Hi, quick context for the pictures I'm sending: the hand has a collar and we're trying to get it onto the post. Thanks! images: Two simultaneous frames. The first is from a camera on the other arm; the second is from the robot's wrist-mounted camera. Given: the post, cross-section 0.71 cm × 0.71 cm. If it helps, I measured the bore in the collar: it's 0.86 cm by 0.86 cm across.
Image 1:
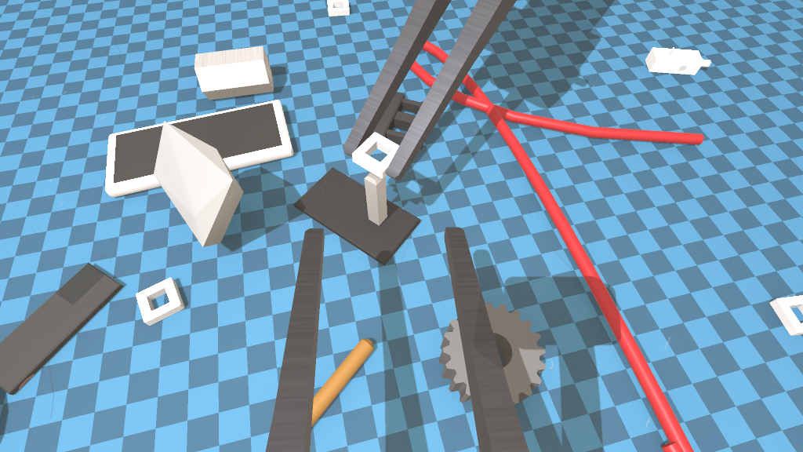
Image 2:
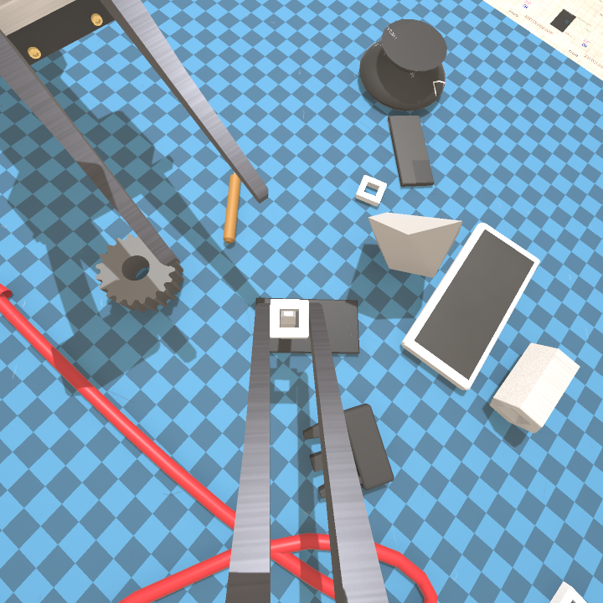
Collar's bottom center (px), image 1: (378, 158)
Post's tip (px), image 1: (374, 175)
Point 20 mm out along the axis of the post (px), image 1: (372, 144)
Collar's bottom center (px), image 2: (289, 320)
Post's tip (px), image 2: (288, 316)
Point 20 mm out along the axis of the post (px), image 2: (290, 306)
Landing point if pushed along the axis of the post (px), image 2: (288, 323)
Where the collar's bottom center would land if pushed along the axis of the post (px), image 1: (379, 170)

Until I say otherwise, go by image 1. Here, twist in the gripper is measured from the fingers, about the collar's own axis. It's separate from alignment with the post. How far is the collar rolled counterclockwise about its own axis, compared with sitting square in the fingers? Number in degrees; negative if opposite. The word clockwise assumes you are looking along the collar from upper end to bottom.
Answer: -2

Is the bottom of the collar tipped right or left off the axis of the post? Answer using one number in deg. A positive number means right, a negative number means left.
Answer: -1

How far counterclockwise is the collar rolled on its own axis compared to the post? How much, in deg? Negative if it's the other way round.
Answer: 0

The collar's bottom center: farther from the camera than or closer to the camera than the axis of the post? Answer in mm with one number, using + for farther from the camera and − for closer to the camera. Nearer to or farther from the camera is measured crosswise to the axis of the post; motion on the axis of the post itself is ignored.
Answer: 2.7

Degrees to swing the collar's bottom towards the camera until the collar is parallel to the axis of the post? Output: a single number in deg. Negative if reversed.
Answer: 1

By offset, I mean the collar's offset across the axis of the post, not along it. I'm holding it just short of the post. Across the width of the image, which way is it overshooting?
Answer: To the right.

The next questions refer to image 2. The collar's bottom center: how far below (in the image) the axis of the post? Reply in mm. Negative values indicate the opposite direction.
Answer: 3.5
